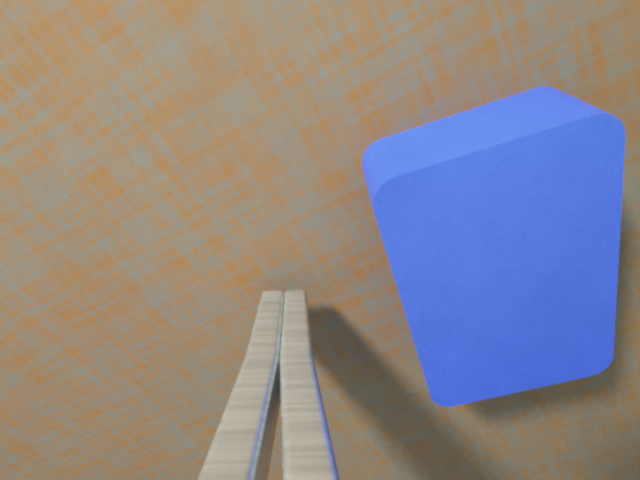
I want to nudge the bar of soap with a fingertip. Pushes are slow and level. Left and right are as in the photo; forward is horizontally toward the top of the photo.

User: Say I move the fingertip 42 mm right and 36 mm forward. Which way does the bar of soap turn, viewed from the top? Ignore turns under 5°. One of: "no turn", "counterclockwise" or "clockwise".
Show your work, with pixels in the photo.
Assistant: The push goes from [285, 311] to [428, 213].
In the photo, it goes mostly right.
The center of mass is at [491, 265]. Projected to the push's height, it's at [486, 257].
The push's line passes above the center of mass.
Pushing right, above the center of mass, turns it clockwise.
Answer: clockwise
